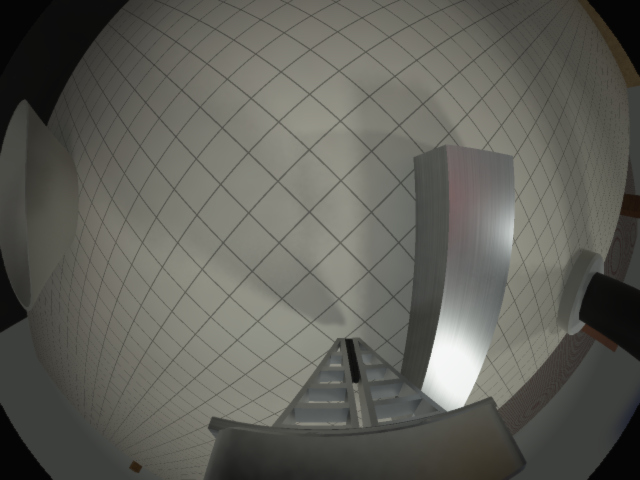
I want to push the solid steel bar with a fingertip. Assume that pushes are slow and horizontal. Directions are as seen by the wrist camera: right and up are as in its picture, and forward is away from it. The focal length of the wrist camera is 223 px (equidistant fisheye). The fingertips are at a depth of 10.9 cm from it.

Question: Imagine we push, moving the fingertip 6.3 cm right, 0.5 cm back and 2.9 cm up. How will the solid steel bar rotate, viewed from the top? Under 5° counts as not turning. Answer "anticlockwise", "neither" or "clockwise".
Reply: clockwise
